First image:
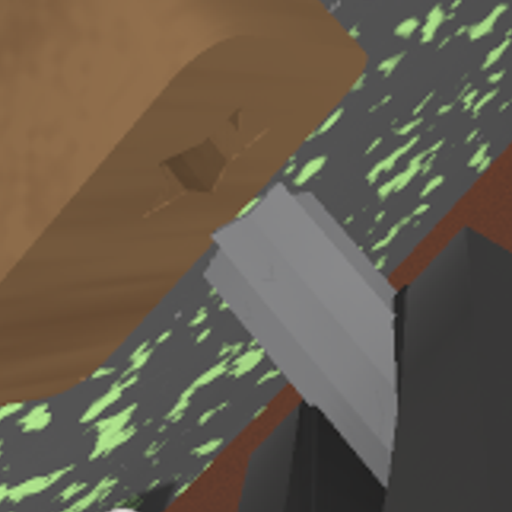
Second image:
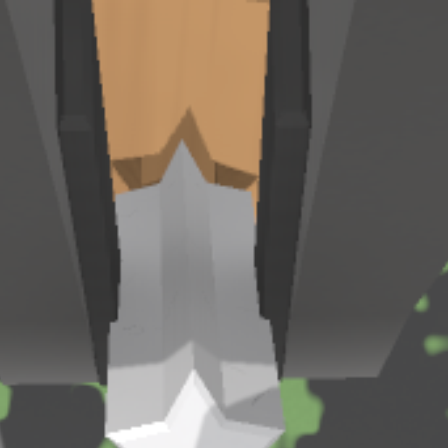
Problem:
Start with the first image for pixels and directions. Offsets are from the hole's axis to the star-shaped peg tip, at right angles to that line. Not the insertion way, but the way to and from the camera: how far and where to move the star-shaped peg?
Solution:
1 mm farther from the camera
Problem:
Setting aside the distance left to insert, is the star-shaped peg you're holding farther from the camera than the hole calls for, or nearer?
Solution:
Nearer
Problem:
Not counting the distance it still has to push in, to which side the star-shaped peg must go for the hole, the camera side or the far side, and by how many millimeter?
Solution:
To the far side, 1 mm.
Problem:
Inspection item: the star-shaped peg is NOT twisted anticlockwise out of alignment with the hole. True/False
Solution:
False
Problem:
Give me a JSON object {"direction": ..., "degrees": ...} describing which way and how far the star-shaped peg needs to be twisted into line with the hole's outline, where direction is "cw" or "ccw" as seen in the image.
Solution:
{"direction": "cw", "degrees": 7}
